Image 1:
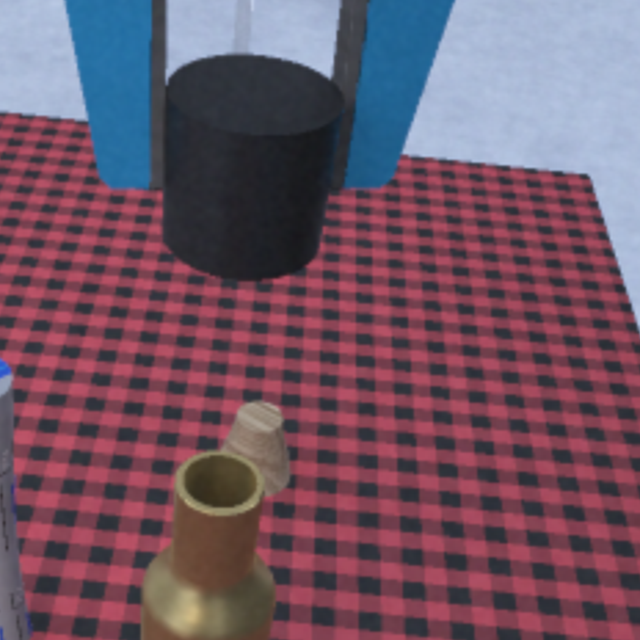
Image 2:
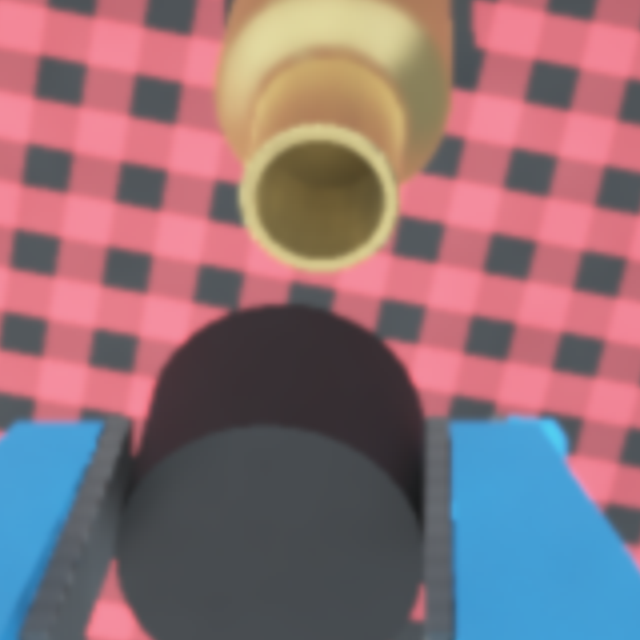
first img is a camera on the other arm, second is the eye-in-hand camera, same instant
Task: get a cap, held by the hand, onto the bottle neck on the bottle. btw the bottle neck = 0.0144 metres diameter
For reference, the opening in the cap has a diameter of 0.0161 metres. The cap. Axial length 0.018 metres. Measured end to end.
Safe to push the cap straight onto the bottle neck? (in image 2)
Yes. It's lined up and straight, so slide it straight on.
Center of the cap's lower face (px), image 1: (240, 236)
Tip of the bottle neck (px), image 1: (220, 481)
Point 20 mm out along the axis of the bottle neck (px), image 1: (230, 380)
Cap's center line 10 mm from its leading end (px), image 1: (248, 159)
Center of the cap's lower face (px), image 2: (286, 426)
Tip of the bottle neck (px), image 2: (320, 200)
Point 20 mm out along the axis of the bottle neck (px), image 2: (308, 297)
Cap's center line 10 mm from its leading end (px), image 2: (277, 499)
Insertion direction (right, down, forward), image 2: [0.00, -0.40, 0.92]
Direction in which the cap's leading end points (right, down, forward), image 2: [0.00, -0.40, 0.92]
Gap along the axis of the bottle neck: 42.3 mm
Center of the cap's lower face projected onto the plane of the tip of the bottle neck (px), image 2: (315, 195)
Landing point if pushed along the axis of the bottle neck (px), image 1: (217, 478)
